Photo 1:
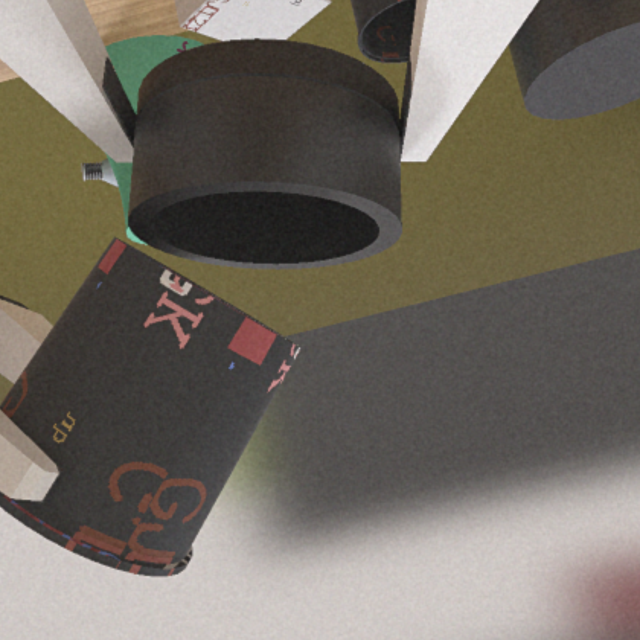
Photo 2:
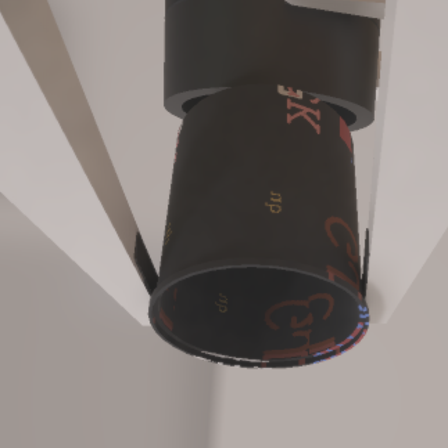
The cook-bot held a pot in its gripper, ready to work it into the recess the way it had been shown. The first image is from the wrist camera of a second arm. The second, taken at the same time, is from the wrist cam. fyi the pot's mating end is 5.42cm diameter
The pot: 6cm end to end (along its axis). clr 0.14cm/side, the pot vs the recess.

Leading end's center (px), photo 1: (209, 293)
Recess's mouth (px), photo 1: (266, 232)
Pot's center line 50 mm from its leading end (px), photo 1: (102, 467)
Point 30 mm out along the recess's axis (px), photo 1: (263, 350)
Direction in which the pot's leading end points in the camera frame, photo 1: [0.51, -0.85, 0.11]
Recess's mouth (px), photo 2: (269, 115)
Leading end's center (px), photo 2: (265, 153)
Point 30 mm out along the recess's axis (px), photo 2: (265, 209)
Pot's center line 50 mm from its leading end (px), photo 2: (260, 294)
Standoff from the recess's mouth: 14.4 mm
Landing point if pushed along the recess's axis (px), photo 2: (267, 103)
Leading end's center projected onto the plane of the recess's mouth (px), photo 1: (212, 238)

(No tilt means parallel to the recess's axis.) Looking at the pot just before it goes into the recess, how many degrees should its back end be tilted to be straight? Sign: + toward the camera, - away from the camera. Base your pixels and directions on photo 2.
-32°

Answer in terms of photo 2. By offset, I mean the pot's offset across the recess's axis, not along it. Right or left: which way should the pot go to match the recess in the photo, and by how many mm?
Right, 0.8 mm

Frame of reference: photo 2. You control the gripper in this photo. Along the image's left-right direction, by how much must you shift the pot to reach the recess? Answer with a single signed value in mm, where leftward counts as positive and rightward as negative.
-0.8 mm

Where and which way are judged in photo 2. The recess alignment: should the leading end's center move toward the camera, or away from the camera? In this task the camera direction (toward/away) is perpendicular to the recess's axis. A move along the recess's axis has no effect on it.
Away

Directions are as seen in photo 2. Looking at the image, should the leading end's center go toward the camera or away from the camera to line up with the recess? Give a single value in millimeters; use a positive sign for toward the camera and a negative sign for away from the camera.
-15.5

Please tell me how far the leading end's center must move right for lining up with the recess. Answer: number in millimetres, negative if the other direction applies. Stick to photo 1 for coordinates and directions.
13.9

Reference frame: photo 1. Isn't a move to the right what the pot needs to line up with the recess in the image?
Yes
